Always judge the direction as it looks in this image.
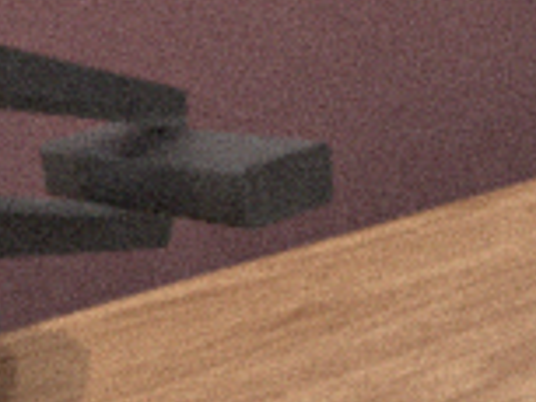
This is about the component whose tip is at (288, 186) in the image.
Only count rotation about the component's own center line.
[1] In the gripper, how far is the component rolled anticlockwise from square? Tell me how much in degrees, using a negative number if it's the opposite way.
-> 18
